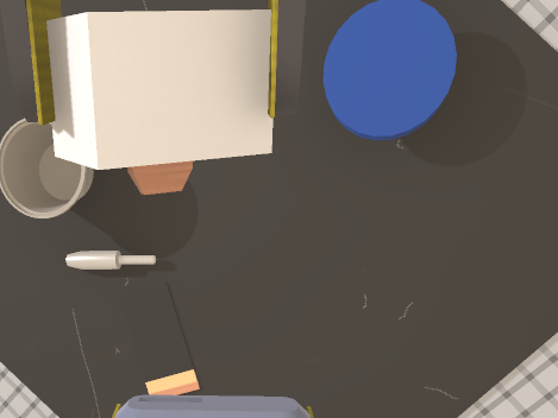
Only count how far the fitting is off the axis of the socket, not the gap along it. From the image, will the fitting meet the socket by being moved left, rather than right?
No
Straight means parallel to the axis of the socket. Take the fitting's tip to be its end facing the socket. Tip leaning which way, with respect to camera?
Away from the camera.
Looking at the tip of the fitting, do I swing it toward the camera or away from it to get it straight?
Toward
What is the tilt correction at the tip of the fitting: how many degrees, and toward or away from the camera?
8.7° toward the camera
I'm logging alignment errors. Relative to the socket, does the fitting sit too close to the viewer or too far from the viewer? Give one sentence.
It sits too far from the viewer.
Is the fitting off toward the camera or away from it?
away
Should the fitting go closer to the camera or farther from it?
Closer
